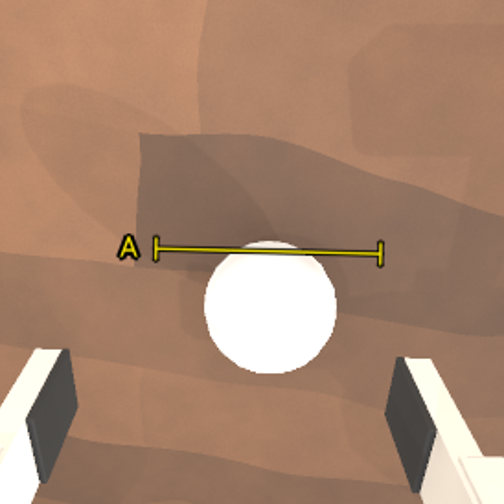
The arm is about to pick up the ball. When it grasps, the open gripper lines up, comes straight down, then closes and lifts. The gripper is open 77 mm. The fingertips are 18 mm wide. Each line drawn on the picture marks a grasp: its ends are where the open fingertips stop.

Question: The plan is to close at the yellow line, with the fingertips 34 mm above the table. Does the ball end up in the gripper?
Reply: No
